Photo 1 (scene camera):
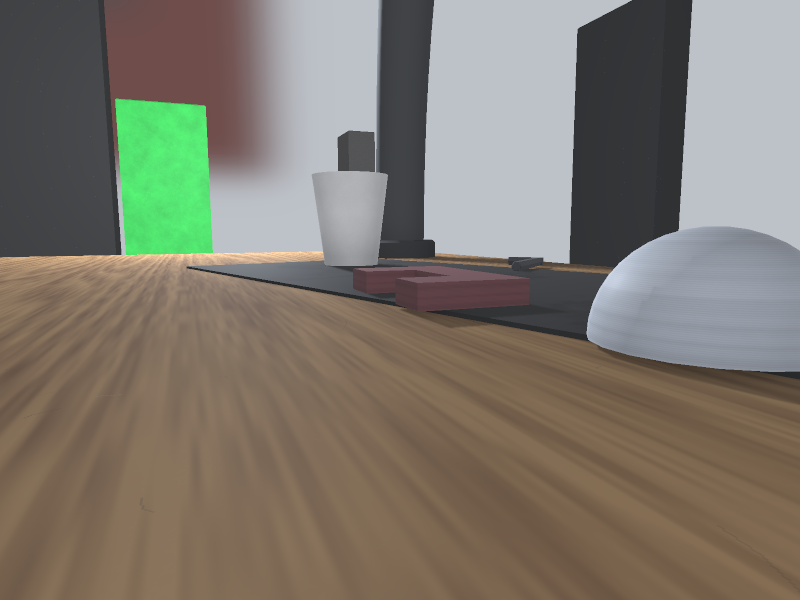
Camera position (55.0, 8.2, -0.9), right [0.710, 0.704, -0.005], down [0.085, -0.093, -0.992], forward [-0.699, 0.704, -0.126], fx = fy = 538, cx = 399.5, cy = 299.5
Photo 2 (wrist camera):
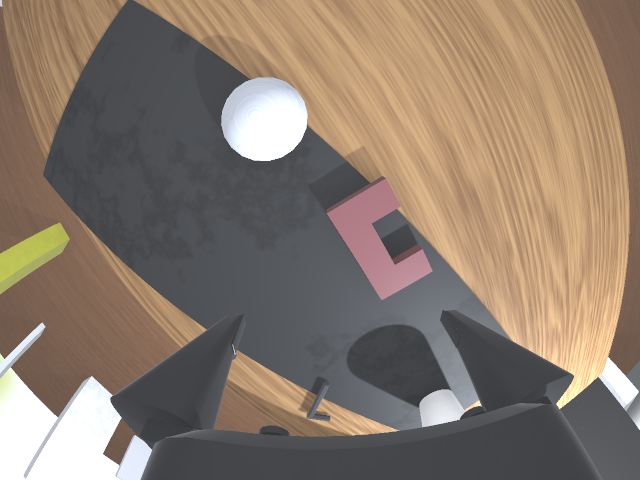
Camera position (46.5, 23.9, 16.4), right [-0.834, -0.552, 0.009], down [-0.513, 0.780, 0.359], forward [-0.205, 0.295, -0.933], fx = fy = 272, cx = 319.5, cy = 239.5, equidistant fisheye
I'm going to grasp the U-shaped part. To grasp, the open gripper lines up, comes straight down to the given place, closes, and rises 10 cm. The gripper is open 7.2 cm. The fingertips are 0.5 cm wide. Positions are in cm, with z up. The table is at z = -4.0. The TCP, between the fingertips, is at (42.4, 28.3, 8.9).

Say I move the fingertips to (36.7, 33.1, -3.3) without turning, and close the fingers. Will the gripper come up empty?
Yes

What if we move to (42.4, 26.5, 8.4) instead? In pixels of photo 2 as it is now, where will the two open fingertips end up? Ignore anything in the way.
(270, 276) and (468, 272)

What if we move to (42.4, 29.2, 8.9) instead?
(235, 334) and (424, 331)

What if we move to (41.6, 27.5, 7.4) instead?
(279, 292) and (452, 287)

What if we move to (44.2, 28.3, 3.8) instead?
(238, 242) and (379, 241)
